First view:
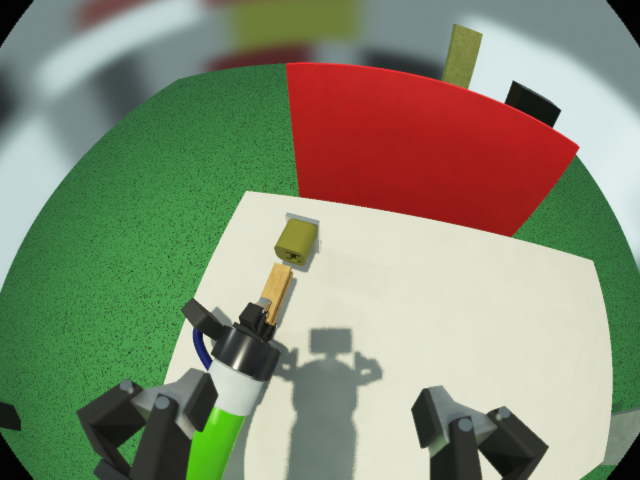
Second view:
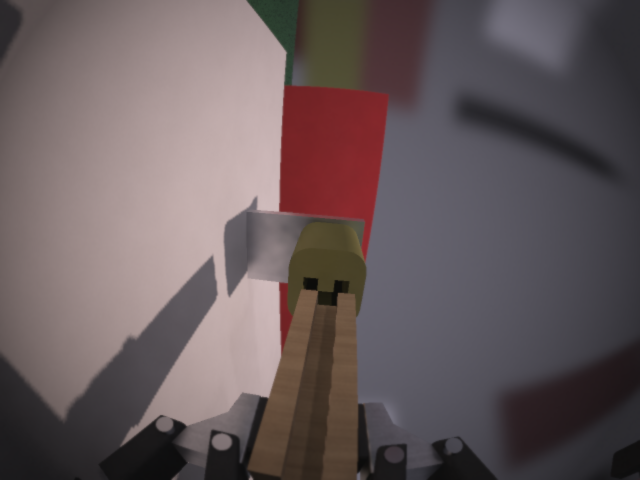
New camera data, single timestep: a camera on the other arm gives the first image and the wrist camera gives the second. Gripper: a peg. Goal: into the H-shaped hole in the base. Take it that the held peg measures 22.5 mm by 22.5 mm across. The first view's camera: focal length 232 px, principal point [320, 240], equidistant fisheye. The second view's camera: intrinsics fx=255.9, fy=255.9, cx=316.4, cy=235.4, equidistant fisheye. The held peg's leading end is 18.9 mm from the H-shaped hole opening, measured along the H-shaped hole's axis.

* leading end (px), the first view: [284, 268]
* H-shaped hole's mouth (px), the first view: [293, 257]
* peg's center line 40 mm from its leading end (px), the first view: [273, 295]
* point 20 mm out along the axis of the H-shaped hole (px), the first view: [287, 270]
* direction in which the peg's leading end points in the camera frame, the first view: [0.29, -0.82, 0.49]
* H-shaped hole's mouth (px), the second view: [324, 298]
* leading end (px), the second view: [326, 313]
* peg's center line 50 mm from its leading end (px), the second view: [312, 412]
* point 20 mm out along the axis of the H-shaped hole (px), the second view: [323, 322]
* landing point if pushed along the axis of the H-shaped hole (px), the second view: [327, 291]
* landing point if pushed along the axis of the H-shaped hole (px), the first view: [290, 256]

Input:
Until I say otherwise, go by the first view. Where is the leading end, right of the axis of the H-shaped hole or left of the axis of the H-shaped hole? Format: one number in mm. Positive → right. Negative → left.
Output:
-5

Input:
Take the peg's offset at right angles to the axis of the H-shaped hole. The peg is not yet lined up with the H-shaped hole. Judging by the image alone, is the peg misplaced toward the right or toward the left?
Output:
Toward the left

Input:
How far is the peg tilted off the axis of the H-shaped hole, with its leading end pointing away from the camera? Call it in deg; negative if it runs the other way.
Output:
-2

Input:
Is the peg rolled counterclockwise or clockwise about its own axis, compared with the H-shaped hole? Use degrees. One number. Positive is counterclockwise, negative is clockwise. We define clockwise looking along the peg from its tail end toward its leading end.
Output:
1

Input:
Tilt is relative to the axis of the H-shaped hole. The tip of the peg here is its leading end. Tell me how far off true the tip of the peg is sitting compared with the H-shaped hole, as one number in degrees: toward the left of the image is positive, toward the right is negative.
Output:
3°
